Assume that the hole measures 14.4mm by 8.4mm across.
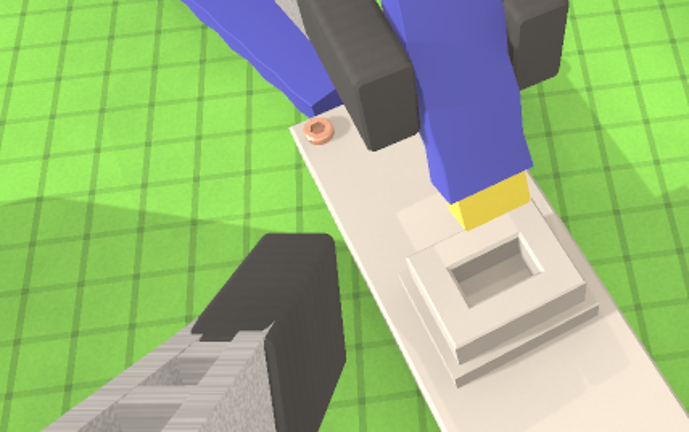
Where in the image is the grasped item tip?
(490, 207)

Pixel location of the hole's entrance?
(495, 269)

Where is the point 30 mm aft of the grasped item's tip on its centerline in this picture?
(453, 53)

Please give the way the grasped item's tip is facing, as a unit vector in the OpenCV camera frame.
[0.15, 0.73, 0.67]

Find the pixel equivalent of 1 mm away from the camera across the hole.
4.8

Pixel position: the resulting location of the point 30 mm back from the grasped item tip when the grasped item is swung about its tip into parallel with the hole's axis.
(477, 97)

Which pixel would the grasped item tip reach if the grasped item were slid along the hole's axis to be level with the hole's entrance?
(495, 248)

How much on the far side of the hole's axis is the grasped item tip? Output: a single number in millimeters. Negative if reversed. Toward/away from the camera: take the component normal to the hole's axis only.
4

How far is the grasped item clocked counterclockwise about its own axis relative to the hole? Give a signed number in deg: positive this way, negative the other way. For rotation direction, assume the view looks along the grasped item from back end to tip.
2.2

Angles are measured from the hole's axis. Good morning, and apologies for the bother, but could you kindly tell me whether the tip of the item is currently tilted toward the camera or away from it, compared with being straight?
Toward

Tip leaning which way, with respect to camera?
Toward the camera.

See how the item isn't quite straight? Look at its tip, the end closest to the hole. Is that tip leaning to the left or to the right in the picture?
Right
